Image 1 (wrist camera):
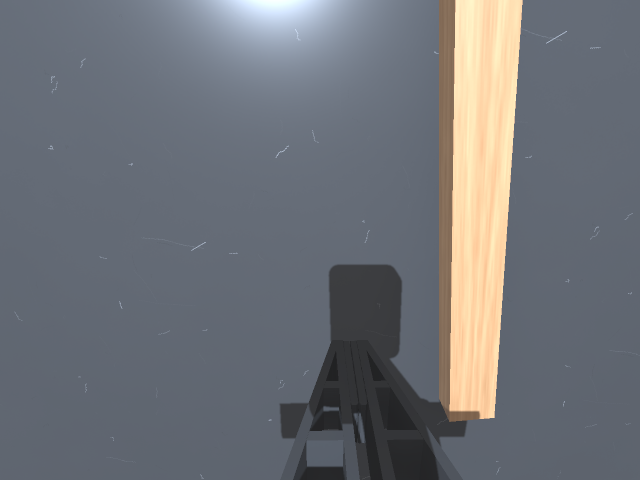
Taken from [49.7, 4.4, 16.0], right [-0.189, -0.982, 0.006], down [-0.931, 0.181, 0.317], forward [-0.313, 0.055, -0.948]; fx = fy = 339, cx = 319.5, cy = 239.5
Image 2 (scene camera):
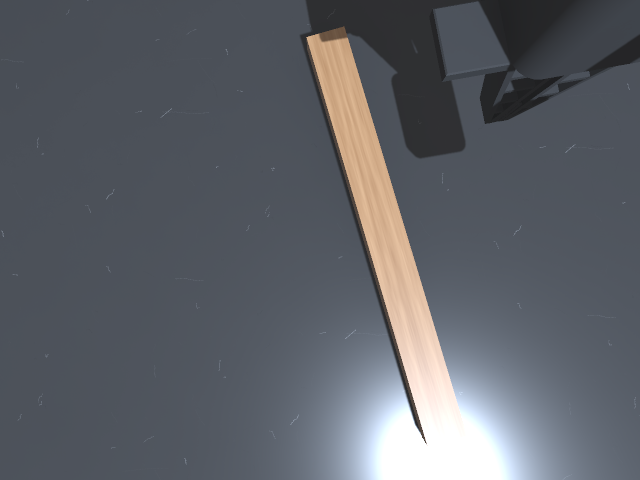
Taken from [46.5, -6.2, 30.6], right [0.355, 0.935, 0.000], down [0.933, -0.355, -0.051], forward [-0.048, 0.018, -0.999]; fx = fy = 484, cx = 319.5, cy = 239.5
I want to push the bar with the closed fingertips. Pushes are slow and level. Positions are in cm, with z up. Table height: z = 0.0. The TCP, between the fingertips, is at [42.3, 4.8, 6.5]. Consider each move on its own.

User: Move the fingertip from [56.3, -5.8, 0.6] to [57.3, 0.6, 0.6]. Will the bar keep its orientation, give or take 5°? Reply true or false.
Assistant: false

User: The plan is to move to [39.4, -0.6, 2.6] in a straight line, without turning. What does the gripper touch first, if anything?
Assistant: Nothing

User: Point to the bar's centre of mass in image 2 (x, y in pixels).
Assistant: [383, 233]

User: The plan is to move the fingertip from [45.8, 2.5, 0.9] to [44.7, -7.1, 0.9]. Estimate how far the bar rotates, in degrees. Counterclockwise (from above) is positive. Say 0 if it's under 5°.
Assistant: 25

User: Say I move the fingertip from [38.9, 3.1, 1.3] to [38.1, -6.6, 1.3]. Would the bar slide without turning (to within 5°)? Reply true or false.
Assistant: false

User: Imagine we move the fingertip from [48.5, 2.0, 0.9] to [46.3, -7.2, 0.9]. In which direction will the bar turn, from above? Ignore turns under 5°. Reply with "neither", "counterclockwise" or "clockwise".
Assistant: clockwise

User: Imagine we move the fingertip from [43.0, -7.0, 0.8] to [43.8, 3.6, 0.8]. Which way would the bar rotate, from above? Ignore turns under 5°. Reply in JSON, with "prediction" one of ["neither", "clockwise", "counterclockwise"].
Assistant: {"prediction": "clockwise"}

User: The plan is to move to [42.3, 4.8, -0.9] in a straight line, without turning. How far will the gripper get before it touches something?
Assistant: About 6.6 cm
